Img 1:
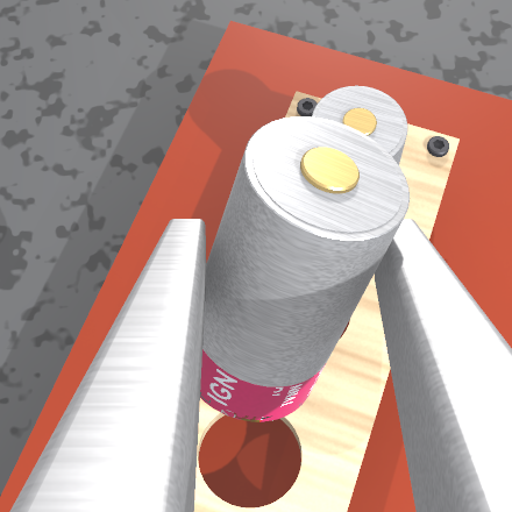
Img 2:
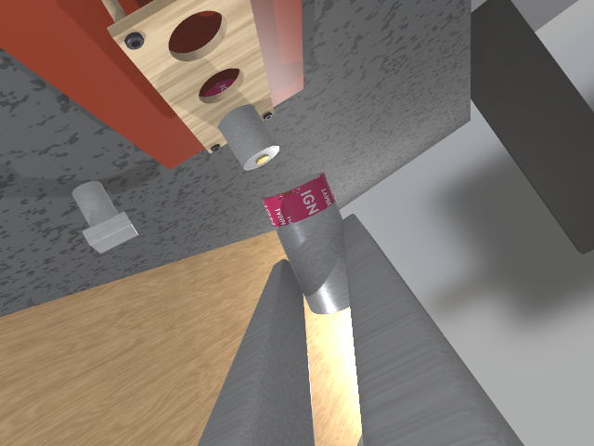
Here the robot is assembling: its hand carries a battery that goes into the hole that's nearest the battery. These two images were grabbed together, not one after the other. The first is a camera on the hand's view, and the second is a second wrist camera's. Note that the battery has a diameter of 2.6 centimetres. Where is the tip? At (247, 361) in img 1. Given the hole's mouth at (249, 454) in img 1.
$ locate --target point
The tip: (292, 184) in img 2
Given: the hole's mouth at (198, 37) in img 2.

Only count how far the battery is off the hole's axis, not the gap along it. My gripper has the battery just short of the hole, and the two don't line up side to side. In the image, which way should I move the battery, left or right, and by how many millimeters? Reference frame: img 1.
Right, 1 mm
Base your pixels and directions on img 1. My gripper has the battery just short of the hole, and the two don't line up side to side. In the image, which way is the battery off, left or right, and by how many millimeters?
Left, 1 mm
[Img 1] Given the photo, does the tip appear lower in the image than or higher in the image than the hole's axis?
lower
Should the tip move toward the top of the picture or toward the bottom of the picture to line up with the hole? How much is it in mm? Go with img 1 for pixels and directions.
up, 2 mm
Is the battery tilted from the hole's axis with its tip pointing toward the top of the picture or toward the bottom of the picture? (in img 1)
down
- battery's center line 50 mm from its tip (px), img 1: (328, 173)
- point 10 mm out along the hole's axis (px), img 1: (250, 443)
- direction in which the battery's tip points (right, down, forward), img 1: [-0.24, 0.68, 0.69]
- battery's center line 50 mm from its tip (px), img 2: (339, 297)
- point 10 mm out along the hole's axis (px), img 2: (211, 57)
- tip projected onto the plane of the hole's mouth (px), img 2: (197, 33)
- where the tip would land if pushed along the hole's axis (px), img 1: (246, 463)
